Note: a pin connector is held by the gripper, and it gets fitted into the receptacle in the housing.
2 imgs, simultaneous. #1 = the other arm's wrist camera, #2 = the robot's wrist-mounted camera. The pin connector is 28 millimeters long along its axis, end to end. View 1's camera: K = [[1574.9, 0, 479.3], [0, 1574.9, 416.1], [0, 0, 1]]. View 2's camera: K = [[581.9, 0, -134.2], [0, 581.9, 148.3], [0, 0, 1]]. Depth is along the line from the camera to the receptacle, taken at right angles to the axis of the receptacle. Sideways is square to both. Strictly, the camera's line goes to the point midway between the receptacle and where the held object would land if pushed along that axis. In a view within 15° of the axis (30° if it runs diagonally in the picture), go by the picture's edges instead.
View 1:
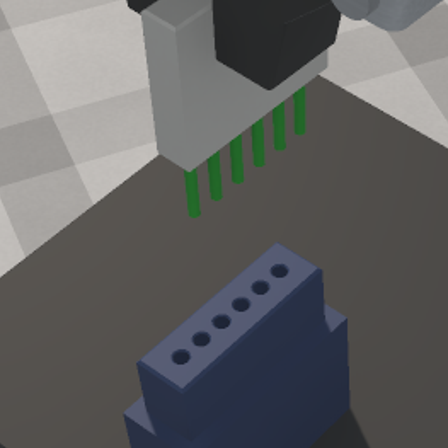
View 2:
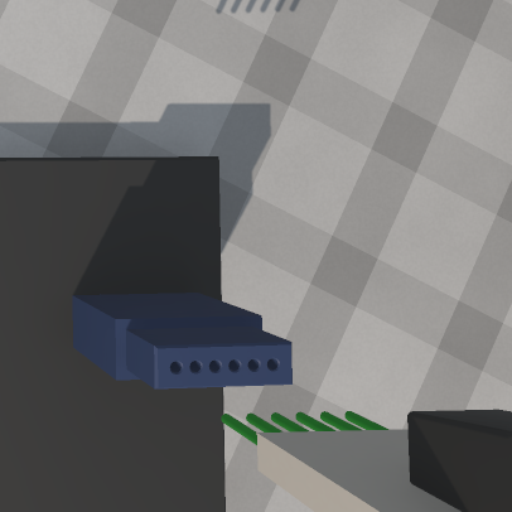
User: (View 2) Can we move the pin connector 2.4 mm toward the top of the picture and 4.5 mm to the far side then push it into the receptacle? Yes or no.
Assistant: Yes. It's already straight, so go ahead.
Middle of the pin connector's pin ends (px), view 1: (248, 171)
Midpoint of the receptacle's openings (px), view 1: (231, 312)
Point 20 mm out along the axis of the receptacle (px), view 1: (216, 196)
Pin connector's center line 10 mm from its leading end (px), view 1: (244, 103)
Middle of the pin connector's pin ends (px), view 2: (288, 417)
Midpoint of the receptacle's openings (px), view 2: (225, 366)
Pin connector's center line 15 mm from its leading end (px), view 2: (389, 474)
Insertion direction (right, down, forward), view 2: [-0.06, 0.02, 1.00]
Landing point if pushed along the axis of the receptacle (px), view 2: (196, 366)
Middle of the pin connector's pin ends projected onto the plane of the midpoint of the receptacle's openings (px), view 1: (260, 288)
